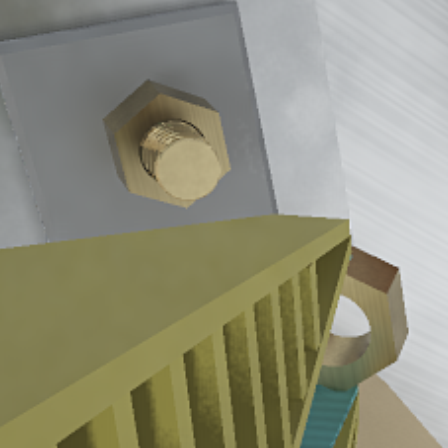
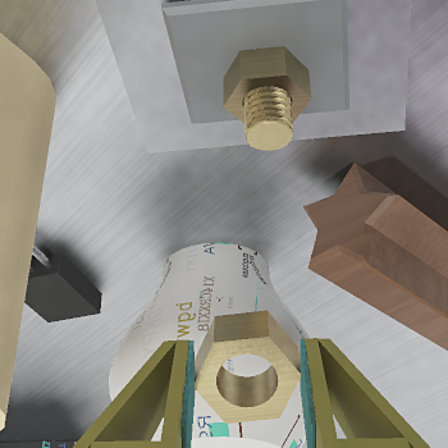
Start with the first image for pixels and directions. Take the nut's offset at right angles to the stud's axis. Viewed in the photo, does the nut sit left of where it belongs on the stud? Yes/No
No

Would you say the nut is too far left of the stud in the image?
No

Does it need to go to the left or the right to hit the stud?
left

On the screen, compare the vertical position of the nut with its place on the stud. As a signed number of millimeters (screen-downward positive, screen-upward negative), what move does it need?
-5 mm

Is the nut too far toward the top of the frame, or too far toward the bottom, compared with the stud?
Too far toward the bottom

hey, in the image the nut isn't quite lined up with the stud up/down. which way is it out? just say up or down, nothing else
down

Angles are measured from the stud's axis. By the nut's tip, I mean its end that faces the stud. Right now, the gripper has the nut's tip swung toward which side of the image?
Right
